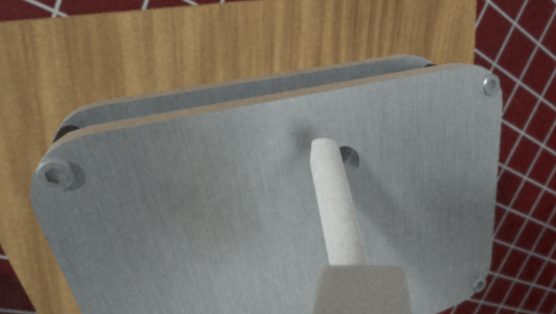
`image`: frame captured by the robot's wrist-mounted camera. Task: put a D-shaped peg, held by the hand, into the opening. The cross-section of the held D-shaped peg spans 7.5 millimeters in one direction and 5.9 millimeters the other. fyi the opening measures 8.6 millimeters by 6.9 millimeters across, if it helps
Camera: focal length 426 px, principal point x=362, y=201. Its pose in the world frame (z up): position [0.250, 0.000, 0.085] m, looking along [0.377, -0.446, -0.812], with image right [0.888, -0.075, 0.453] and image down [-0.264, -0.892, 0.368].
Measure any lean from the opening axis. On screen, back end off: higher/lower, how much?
Lower, 28°

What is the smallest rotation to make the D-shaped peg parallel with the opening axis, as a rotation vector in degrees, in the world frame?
[-27, 14, 0]

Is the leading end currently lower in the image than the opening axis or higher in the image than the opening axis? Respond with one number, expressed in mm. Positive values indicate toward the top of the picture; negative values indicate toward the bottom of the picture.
+6.1

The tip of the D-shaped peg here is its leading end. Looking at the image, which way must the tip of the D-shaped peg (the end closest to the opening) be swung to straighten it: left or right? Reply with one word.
left

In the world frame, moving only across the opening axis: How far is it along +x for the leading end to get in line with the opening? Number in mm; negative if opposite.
+7.2

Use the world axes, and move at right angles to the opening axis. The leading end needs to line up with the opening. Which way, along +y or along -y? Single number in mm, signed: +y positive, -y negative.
-6.7

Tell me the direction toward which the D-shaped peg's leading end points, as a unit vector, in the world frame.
[0.24, 0.46, -0.86]

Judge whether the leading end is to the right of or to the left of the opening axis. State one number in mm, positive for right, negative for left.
-7.7
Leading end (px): x=321, y=150
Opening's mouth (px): x=343, y=163
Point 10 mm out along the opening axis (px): x=362, y=177
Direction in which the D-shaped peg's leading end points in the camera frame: [-0.21, -0.78, 0.58]
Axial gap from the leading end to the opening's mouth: 6.1 mm
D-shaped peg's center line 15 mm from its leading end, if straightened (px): x=352, y=173
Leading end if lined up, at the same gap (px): x=354, y=172
